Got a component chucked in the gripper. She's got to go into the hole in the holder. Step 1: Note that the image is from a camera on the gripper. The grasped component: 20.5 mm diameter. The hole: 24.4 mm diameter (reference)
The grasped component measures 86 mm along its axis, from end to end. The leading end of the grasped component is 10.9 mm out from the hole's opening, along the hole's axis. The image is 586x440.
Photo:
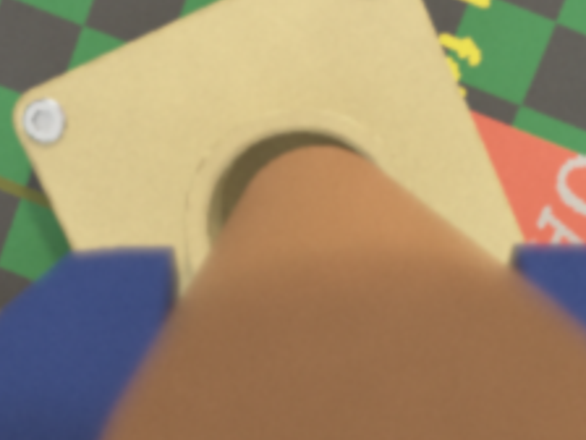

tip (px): (320, 232)
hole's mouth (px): (299, 225)
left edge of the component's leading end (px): (234, 232)
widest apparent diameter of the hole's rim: 188 px
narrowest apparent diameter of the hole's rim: 185 px
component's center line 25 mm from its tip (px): (326, 266)
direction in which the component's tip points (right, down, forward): [0.02, -0.14, 0.99]
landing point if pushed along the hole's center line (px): (319, 222)
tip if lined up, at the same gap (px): (299, 235)
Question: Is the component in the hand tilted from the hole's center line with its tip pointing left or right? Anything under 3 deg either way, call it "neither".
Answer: neither
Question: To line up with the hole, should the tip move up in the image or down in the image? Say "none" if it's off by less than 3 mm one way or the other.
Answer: none
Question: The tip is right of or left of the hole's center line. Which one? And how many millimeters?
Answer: 2.5 mm right
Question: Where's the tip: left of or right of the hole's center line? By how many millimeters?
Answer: 2.5 mm right
